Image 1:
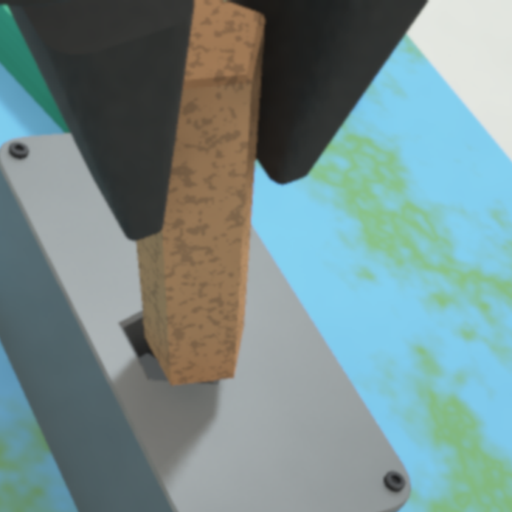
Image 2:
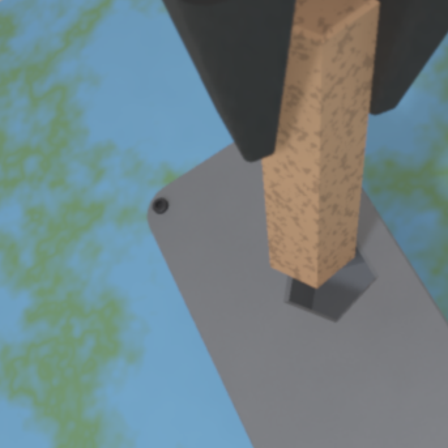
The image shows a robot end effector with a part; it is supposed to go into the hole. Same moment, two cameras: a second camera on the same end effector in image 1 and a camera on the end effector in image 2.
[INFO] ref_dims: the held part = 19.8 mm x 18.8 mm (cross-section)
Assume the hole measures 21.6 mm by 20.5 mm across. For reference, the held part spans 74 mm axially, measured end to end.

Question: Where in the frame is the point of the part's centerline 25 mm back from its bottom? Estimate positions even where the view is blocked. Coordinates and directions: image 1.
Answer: [196, 269]
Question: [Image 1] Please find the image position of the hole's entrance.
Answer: [176, 342]
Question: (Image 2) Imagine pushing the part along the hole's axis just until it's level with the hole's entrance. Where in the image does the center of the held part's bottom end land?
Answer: [316, 259]
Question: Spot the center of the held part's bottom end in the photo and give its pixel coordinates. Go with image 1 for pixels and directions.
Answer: [196, 347]
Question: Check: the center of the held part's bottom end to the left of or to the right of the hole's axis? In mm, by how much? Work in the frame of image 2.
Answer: 3 mm left
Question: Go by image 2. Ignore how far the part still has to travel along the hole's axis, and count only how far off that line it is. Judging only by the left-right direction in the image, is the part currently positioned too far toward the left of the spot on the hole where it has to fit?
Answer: Yes
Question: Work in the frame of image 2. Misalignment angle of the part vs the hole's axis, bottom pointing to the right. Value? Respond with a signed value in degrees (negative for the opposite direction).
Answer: -17
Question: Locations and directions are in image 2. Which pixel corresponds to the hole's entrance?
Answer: [327, 274]
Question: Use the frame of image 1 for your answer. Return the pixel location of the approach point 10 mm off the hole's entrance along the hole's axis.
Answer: [191, 310]
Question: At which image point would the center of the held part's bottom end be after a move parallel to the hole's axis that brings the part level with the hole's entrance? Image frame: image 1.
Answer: [190, 361]
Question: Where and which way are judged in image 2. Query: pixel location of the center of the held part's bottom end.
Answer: [310, 251]
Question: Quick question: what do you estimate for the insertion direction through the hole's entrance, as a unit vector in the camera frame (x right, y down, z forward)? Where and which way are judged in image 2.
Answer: [0.30, 0.30, 0.91]
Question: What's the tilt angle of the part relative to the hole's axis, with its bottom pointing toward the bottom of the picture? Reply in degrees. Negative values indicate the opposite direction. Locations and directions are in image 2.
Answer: 8
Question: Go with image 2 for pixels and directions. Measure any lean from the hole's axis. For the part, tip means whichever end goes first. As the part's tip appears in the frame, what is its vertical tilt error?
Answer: Tip tilted down
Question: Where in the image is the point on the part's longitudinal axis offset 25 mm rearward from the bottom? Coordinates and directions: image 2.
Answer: [311, 186]
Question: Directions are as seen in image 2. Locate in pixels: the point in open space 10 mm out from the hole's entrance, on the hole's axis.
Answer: [315, 258]
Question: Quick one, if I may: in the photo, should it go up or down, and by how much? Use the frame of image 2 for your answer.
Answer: Down, 4 mm
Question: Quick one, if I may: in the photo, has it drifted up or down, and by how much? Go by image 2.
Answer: Up, 4 mm
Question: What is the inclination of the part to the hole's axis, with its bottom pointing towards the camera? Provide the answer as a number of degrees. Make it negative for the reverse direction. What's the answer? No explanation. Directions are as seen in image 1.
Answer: -14
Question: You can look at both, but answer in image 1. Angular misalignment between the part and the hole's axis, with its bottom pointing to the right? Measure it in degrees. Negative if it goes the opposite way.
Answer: 14
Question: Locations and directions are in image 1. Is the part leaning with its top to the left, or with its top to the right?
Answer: Top to the left
